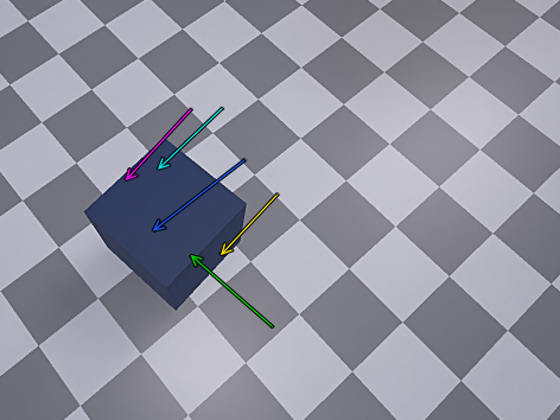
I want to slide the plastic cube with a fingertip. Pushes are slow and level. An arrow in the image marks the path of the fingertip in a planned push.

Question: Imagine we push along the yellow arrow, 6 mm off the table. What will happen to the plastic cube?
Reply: It slides, and turns clockwise by about 35° (seen from above).
